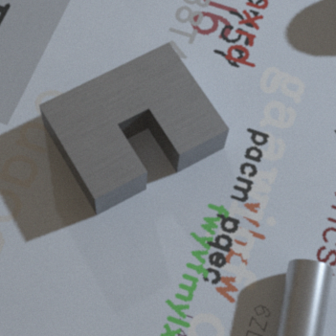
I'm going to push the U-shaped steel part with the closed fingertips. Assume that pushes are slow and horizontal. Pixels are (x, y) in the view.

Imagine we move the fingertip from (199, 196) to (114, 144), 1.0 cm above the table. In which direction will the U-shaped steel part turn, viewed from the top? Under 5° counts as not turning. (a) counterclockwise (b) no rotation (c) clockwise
c

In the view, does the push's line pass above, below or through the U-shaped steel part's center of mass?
Below it

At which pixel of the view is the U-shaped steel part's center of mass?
(131, 124)

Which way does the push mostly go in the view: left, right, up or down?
left
